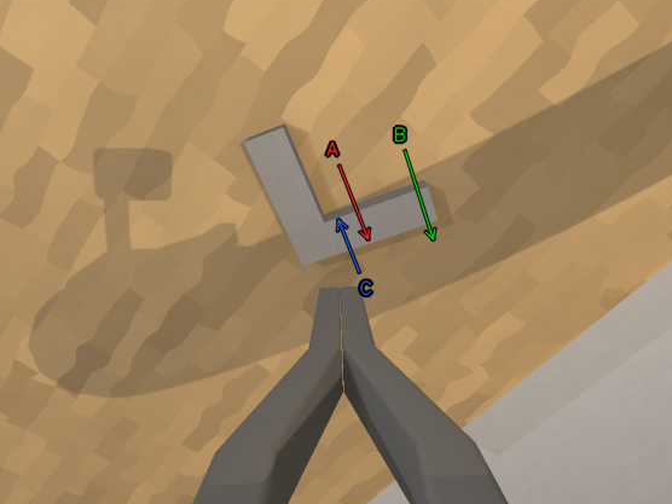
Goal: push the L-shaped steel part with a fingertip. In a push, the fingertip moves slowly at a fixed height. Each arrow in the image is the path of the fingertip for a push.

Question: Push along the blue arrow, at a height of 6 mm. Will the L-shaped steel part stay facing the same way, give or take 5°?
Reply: Yes.
